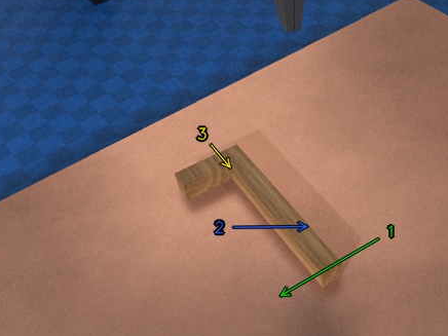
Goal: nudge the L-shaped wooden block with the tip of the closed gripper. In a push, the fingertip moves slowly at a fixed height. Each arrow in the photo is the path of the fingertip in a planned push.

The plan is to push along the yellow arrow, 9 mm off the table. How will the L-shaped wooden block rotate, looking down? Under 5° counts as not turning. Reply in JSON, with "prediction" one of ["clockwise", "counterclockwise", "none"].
{"prediction": "none"}
